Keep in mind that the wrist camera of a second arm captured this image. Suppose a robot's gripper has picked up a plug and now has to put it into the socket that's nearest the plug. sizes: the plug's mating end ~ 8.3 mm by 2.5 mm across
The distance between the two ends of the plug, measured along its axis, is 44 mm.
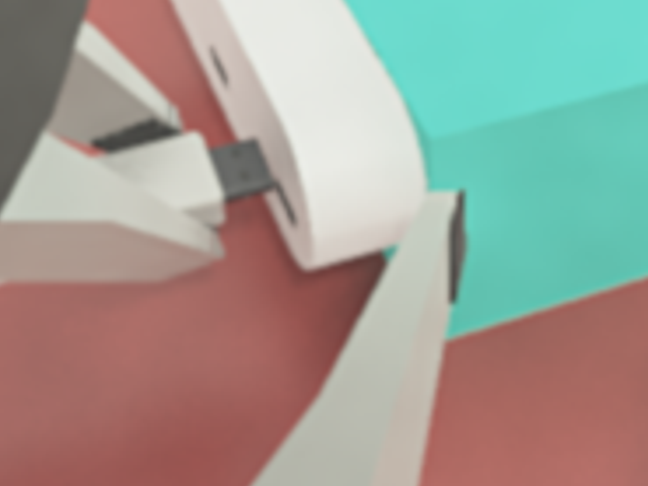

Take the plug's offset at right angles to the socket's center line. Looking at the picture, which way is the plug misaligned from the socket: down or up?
Up
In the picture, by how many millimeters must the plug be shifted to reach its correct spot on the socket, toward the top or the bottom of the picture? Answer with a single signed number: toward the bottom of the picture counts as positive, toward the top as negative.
+6 mm
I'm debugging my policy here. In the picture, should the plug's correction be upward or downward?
Downward
